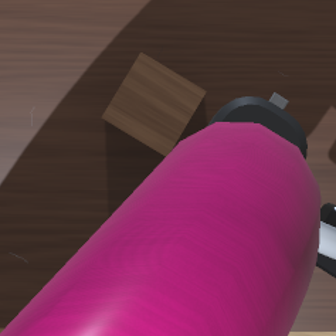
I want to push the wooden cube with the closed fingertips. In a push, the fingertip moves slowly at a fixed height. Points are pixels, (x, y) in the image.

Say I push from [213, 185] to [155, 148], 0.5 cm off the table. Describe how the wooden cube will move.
It slides, and turns clockwise by about 15° (seen from above).
